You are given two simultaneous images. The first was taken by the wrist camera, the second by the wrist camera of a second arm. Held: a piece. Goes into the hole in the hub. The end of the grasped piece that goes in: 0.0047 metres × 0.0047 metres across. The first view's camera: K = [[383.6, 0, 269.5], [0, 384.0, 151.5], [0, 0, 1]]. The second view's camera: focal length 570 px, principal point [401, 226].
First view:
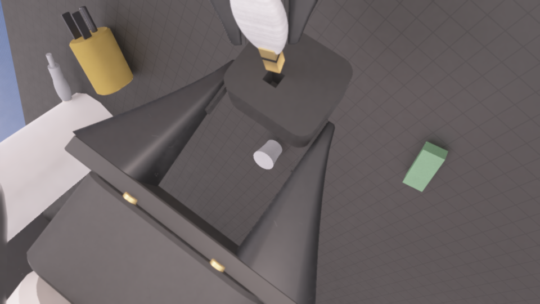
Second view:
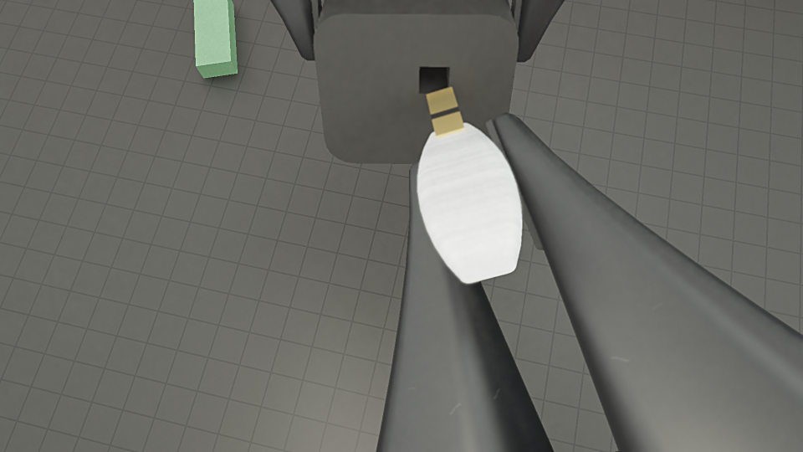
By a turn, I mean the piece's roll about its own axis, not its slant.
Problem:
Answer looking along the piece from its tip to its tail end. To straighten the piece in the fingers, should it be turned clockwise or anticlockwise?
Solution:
Clockwise
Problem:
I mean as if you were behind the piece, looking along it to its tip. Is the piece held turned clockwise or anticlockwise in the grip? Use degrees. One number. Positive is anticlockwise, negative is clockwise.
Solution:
-21
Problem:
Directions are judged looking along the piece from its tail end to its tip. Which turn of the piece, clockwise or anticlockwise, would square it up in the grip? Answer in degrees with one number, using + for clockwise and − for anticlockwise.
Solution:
-21
